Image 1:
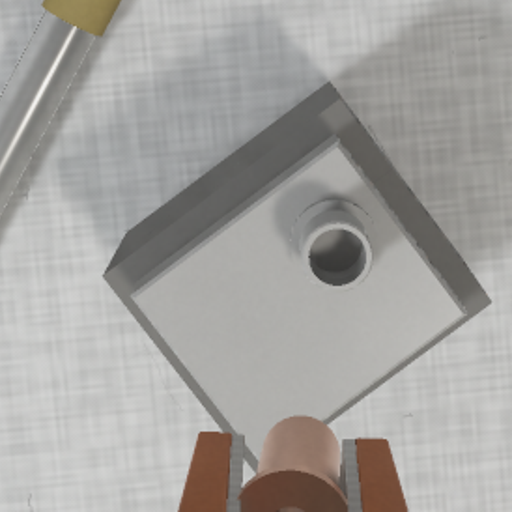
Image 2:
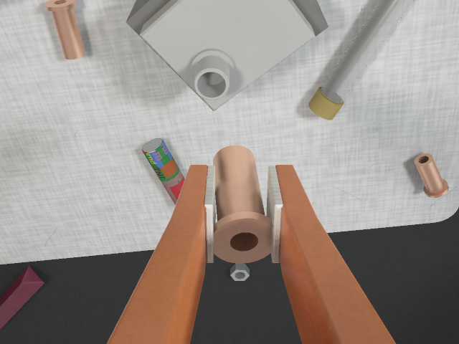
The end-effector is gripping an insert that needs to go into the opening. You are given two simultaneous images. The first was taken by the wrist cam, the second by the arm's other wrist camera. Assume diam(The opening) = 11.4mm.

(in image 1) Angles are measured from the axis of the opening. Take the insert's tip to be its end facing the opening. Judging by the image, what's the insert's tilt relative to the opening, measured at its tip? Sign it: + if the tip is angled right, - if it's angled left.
4.1°
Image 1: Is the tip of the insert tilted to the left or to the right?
The tip is tilted to the right.
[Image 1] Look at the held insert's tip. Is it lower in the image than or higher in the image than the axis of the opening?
lower
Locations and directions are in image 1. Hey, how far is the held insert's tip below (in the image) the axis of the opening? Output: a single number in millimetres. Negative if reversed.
12.5
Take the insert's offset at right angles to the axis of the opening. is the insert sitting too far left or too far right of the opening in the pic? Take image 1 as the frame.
too far left
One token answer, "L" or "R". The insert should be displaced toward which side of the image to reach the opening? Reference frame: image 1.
R
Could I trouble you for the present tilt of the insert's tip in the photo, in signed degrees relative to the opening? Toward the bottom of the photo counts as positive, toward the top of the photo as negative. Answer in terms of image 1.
+3.1°
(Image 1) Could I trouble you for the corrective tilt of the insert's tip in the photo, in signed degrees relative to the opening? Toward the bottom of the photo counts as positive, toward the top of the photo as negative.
-3.1°
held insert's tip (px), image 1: [301, 454]
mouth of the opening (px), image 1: [337, 257]
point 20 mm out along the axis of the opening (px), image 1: [343, 282]
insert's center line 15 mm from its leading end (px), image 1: [295, 493]
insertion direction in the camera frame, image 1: [-0.03, -0.07, 1.00]
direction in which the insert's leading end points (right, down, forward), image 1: [0.04, -0.02, 1.00]
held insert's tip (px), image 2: [233, 161]
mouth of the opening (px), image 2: [211, 85]
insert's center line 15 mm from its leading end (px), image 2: [239, 201]
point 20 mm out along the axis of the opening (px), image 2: [209, 110]
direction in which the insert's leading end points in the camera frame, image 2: [-0.07, -0.65, 0.75]
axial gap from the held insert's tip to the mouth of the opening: 68.3 mm
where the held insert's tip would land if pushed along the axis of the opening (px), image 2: [232, 54]
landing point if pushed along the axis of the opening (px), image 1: [292, 320]
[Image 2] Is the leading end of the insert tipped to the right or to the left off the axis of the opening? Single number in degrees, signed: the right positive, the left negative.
-4.4
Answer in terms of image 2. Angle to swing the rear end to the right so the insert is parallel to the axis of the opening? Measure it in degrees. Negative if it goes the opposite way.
-4.4
